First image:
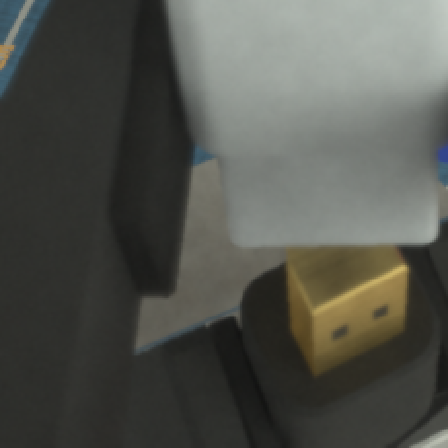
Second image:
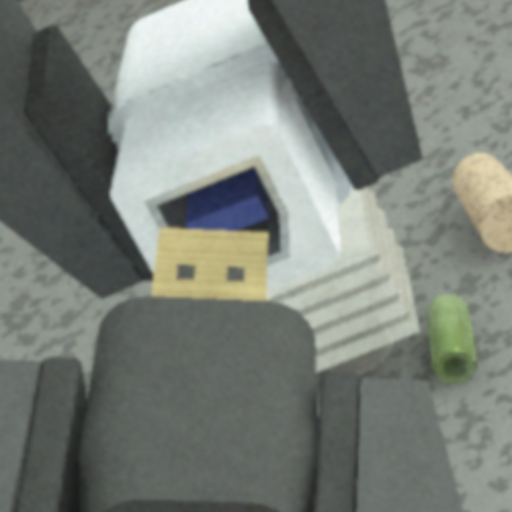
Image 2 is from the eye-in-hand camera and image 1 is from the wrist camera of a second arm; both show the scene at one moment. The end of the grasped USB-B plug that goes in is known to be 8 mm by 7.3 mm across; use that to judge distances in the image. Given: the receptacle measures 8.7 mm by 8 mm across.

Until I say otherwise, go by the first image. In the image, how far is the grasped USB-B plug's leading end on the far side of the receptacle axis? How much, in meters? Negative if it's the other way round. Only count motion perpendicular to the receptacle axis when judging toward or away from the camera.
-0.002
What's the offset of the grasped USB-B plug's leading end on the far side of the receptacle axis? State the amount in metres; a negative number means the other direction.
-0.002
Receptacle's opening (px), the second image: [226, 225]
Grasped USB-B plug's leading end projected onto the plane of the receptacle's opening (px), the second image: [217, 210]
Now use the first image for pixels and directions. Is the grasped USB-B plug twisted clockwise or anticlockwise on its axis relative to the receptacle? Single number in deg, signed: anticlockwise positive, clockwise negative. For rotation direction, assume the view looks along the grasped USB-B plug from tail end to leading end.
-27
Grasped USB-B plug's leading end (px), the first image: [339, 249]
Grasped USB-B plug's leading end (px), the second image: [212, 268]
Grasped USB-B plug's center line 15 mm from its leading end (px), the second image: [204, 397]
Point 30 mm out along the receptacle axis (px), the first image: [349, 362]
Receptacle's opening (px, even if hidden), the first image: [336, 160]
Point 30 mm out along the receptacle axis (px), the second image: [210, 445]
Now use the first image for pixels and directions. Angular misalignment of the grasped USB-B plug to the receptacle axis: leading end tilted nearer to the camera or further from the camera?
Nearer
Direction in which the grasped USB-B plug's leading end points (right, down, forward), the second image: [-0.04, -0.53, 0.84]
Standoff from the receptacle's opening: 0.009 m
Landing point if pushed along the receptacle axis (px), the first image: [334, 178]
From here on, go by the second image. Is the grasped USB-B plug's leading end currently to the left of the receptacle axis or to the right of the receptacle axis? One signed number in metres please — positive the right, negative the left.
-0.001
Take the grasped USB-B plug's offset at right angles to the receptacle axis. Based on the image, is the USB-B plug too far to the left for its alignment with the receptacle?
Yes
